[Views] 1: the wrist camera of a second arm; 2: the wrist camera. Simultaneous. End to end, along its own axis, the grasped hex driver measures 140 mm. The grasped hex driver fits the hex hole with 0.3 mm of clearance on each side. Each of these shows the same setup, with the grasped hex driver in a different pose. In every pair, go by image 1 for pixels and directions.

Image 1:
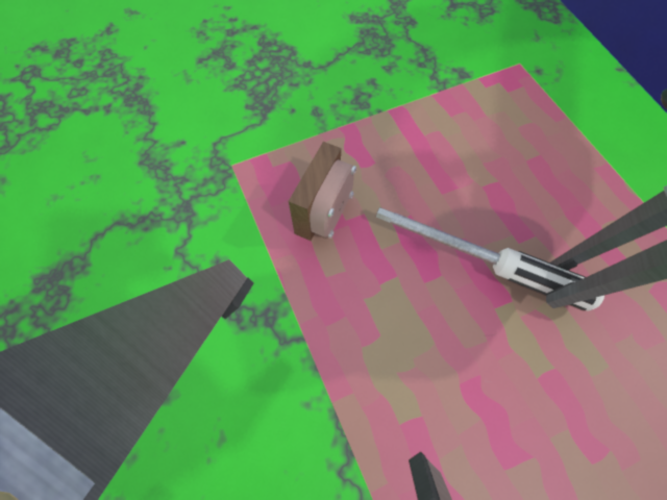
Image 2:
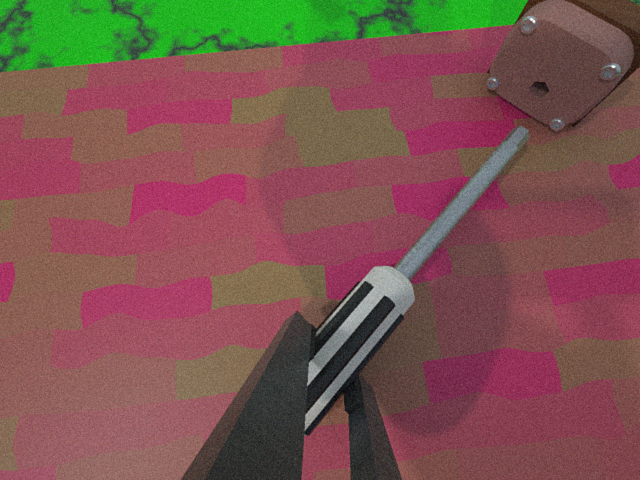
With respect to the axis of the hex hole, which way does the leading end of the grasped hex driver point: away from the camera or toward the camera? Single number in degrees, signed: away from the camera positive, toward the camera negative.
0

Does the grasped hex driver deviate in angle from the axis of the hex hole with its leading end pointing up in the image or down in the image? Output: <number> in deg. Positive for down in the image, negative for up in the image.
0

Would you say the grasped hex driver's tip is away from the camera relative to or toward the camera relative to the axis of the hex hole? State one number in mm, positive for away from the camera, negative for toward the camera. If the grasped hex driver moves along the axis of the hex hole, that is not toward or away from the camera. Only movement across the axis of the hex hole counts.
+3

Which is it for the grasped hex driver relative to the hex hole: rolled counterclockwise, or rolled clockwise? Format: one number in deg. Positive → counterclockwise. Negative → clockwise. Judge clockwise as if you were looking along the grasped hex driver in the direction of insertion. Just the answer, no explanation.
-23

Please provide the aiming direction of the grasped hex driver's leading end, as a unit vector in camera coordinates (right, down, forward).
[-0.91, -0.38, 0.16]

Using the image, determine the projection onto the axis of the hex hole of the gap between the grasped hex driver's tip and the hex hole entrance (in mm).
23 mm

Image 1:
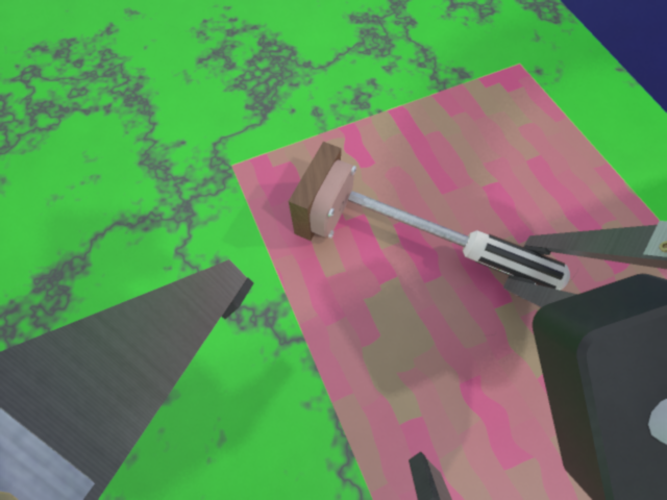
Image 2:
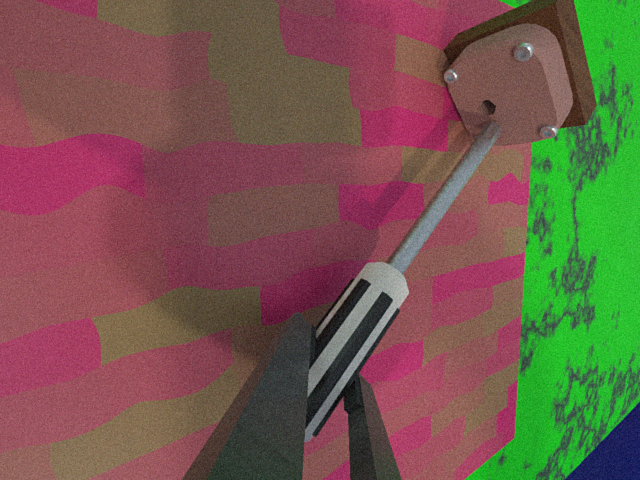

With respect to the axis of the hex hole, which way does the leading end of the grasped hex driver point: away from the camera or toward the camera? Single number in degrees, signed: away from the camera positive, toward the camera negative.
0

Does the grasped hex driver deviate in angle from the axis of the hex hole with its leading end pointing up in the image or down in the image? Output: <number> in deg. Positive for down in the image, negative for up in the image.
0

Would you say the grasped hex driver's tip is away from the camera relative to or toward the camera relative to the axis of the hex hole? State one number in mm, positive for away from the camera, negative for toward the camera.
+3

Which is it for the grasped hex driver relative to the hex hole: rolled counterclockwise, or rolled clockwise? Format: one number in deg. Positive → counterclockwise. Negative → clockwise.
+12

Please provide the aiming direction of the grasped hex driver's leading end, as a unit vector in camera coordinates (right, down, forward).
[-0.91, -0.38, 0.16]

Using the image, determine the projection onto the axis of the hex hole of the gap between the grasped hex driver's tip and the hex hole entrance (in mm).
2 mm
